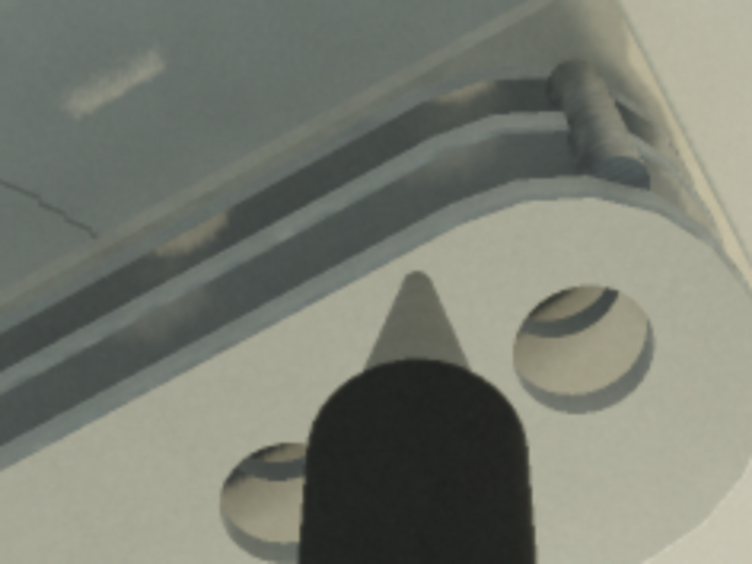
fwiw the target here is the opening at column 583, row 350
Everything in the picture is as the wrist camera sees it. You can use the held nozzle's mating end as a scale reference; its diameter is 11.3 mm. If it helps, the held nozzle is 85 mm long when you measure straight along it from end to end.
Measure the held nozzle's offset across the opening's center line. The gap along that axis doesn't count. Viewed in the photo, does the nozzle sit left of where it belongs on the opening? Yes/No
Yes
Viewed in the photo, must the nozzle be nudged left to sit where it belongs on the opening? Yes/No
No
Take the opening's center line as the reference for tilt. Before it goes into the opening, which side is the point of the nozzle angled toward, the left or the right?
It's angled toward the right.
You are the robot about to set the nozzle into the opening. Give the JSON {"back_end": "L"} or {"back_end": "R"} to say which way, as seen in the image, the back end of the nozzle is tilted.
{"back_end": "L"}
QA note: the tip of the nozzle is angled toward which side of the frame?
Right
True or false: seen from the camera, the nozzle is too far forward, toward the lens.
True
